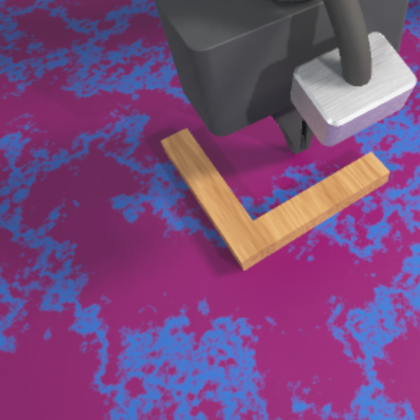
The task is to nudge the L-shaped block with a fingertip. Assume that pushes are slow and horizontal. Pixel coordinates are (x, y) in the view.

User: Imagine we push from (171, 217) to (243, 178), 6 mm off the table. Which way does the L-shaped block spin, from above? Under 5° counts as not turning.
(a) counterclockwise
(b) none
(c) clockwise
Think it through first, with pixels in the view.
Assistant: In the view, it goes mostly right.
The center of mass is at (264, 197).
The push's line passes above the center of mass.
Pushing right, above the center of mass, turns it clockwise.
Answer: c
